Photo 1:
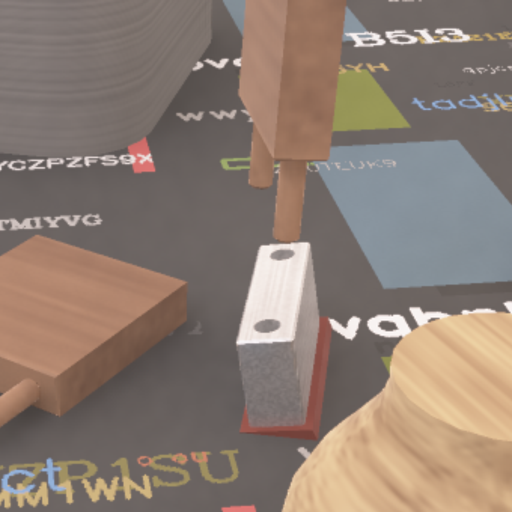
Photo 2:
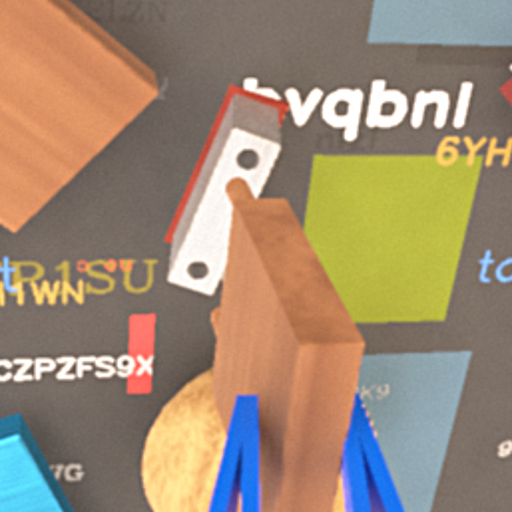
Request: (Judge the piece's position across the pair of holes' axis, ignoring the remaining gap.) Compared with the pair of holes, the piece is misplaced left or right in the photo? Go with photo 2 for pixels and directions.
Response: Right
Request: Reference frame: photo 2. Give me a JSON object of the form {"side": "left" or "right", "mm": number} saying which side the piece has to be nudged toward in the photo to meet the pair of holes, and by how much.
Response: {"side": "left", "mm": 1.4}
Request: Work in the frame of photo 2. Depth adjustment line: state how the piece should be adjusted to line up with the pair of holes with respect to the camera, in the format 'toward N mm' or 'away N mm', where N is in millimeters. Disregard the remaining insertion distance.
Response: away 0.8 mm
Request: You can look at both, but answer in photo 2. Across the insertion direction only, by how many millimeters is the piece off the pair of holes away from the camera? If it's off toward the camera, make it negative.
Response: -0.8 mm
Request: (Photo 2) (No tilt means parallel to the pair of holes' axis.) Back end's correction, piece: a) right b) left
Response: b
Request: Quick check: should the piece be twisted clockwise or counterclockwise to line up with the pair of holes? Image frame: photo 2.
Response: clockwise
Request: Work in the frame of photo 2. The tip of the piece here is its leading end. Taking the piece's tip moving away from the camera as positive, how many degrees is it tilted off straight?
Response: 1.8°
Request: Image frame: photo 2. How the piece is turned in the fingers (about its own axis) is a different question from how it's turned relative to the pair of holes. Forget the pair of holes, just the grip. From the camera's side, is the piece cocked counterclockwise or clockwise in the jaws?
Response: clockwise
